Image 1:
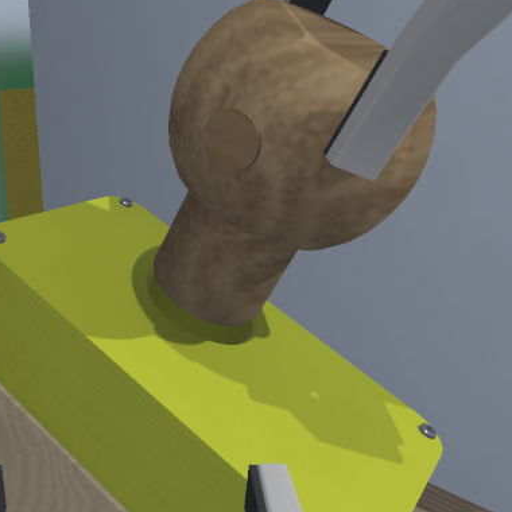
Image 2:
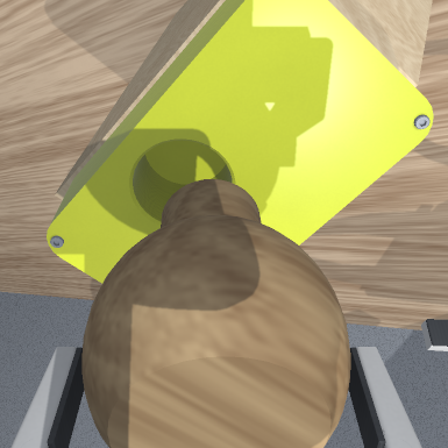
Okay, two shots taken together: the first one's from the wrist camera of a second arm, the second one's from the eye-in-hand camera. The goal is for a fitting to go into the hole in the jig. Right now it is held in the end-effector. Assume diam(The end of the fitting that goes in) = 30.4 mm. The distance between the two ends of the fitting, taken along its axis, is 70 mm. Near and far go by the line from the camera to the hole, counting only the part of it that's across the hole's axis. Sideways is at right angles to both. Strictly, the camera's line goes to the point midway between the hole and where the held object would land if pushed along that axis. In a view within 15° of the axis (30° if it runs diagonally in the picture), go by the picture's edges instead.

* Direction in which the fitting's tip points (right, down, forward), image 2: [-0.03, -0.48, 0.87]
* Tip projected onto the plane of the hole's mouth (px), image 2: [211, 201]
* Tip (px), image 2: [210, 219]
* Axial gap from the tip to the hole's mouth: 10.3 mm
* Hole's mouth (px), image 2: [182, 187]
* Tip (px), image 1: [204, 287]

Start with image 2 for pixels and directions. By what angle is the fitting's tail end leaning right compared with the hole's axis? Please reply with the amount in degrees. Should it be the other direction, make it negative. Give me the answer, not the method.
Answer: 2
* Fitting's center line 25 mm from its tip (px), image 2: [213, 272]
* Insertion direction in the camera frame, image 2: [0.00, -0.47, 0.88]
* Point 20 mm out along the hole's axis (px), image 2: [178, 222]
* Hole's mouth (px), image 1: [202, 301]

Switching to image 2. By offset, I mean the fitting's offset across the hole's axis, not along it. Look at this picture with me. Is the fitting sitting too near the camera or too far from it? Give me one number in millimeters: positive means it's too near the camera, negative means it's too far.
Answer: -4.7 mm

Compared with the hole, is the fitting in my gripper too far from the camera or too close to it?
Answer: It's too far from the camera.

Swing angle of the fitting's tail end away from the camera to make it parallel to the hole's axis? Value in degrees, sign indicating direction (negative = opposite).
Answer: 0
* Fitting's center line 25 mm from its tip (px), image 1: [247, 210]

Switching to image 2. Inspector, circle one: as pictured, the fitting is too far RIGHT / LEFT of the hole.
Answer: Right

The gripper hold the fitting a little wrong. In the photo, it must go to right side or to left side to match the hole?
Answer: Left side
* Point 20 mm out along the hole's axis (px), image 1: [233, 245]
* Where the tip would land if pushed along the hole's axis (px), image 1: [188, 316]
